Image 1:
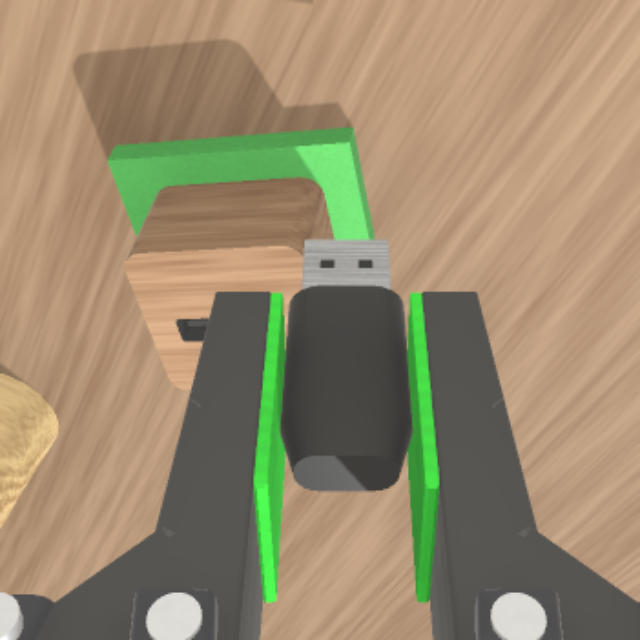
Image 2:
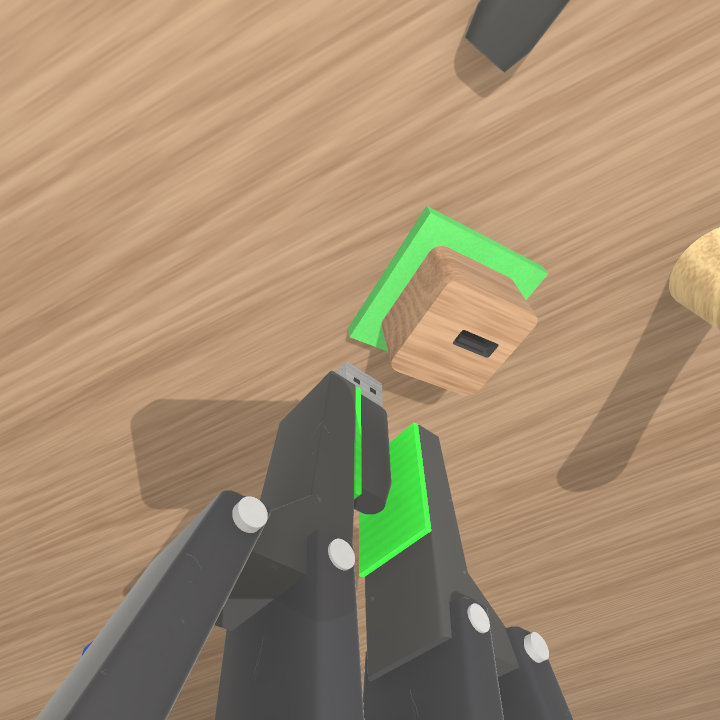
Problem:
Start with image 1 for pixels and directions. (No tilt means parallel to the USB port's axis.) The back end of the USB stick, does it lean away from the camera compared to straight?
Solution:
No
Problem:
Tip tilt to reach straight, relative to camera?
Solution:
4° toward the camera.
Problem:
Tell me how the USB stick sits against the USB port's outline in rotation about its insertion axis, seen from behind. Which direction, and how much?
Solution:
Clockwise, 10 degrees
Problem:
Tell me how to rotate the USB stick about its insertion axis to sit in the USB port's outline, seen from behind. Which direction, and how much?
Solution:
Counterclockwise, 10 degrees
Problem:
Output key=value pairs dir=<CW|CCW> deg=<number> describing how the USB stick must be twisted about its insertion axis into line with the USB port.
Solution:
dir=CCW deg=10
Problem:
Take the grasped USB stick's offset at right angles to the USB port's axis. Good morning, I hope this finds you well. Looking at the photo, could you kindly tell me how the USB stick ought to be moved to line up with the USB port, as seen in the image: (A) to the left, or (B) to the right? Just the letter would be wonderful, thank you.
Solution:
A
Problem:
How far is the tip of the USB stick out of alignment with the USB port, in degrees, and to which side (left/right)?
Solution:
7 degrees, left
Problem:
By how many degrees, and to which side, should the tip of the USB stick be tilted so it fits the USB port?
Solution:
7° to the right
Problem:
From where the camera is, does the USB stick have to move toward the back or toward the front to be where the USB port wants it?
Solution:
back
